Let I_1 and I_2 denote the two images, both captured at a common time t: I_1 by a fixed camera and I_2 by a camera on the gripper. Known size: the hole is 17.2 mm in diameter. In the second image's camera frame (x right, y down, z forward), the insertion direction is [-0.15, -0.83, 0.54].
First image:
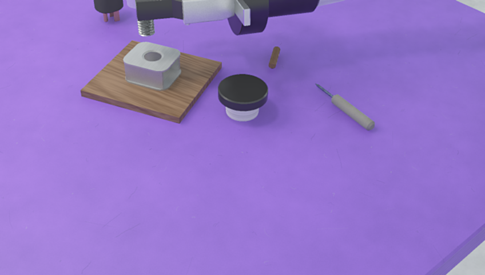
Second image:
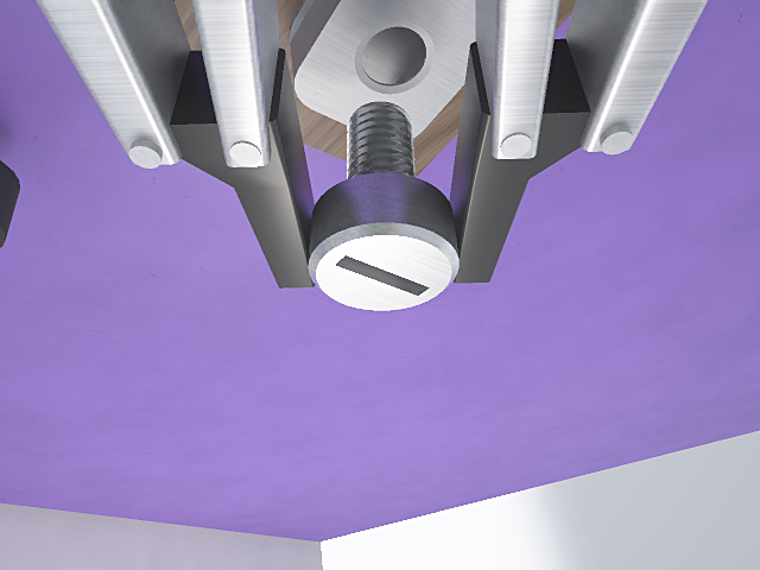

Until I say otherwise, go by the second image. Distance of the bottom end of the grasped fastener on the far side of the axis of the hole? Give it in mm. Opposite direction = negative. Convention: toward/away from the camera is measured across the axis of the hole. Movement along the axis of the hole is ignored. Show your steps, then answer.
The second image: leading end at [379, 125], hole at [394, 59]
The first image: leading end at [147, 33], hole at [152, 55]
Let g be the gap along the axis, d the offset away from the second image's camera, and s the offset to the right in the second image
s ≈ -7.7 mm
In the second image it looks 13.2 mm out along the axis: 0.58 g + 0.81 d + 0.04 s = 13.2
In the first image it looks 21.5 mm out along the axis: 0.84 g - 0.16 d - 0.51 s = 21.5
Solving: g = 21.2 mm, d = 1.5 mm
Answer: 1.5
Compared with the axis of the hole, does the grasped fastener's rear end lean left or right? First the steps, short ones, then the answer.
Leading end at [379, 125]
30 mm back along its center line: [382, 221]
If it were straight, that would be at [400, 219]
The difference has a component of 18.3 px left
At about 4.65 px/mm, that's 18.3 / 4.65 = 3.9 mm
Its rear end leans asin(3.9 / 30) = 7° that way, so its leading end points right
Answer: left
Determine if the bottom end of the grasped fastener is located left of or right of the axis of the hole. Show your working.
Leading end at [379, 125], hole at [394, 59]
Gap along the axis ≈ 21.1 mm
Pushed straight in, it lands at [367, 73]
Its miss has a component of 29.4 px left
Scale that way ≈ 3.81 px/mm
Offset = 29.4 / 3.81 = 7.7 mm
Answer: left
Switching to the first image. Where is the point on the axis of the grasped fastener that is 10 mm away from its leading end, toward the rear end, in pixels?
[145, 23]
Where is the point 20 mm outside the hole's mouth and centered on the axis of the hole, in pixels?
[151, 37]
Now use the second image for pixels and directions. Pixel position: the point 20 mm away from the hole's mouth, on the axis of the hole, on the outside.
[408, 109]
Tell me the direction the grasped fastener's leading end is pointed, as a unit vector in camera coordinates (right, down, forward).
[-0.02, -0.84, 0.54]
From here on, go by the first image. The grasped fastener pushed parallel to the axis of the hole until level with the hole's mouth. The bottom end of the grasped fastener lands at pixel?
[148, 52]
